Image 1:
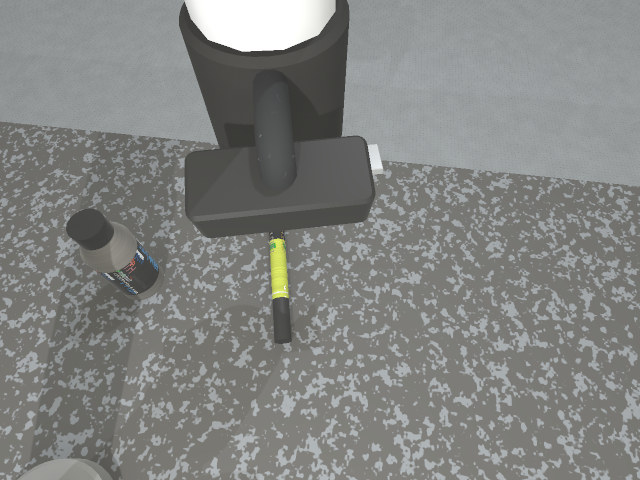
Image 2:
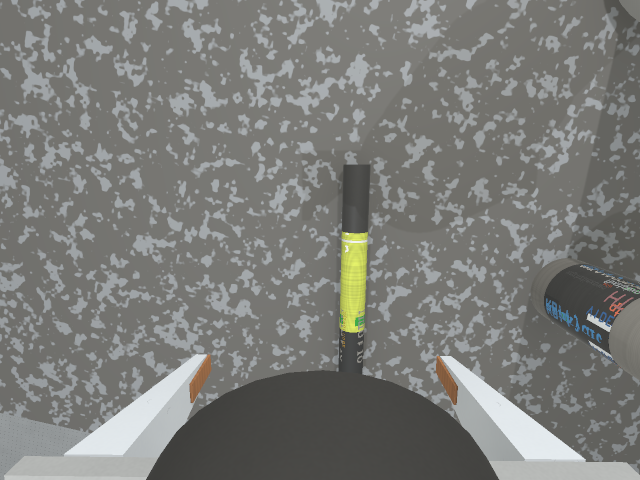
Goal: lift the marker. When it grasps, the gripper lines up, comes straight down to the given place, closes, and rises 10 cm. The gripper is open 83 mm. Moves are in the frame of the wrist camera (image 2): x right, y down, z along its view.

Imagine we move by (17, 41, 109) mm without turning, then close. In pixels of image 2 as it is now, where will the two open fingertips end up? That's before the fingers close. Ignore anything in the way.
(284, 368) and (409, 369)

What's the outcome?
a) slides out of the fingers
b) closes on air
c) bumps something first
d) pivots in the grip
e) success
e
